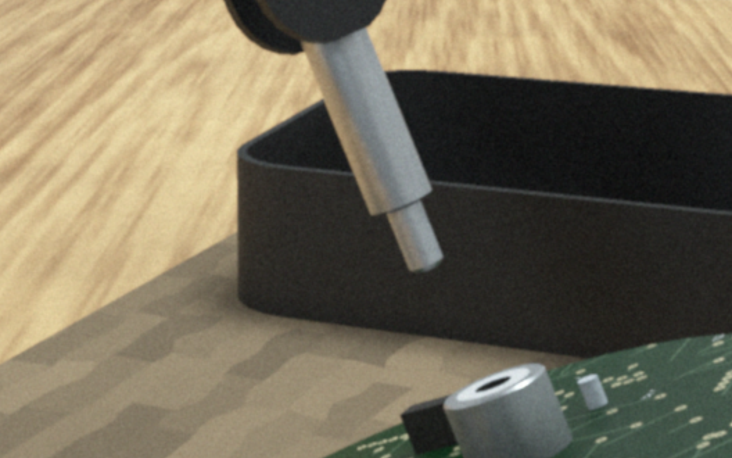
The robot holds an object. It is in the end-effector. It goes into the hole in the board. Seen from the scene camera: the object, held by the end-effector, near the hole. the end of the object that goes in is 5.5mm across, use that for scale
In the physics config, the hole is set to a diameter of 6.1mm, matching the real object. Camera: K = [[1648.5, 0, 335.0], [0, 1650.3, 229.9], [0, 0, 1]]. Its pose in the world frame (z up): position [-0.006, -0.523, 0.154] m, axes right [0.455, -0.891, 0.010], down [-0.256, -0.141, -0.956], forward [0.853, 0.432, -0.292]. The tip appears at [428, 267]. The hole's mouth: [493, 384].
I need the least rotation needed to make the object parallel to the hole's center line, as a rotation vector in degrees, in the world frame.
[-1, 2, -1]
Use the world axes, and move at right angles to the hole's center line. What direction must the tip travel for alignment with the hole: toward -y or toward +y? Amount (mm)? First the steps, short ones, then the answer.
Move to the right ≈ 2.6 mm, along [0.47, -0.79, 0.38]
Move away from the viewer ≈ 1.1 mm, along [0.88, 0.43, -0.20]
y: 2.6 × -0.79 + 1.1 × 0.43 = -1.6 mm
Final answer: -y, 1.6 mm
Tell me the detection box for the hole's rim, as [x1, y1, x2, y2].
[474, 376, 511, 392]
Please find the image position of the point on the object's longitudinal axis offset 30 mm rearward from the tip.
[354, 85]
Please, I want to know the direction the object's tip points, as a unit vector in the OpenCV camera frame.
[0.38, 0.92, 0.12]
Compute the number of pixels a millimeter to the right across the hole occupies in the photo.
6.5
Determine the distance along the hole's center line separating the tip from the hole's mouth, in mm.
20.7 mm
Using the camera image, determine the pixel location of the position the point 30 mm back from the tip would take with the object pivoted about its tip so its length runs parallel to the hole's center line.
[354, 85]
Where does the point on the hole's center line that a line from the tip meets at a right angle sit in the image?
[443, 260]
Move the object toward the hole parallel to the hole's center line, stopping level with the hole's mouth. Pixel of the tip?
[477, 392]
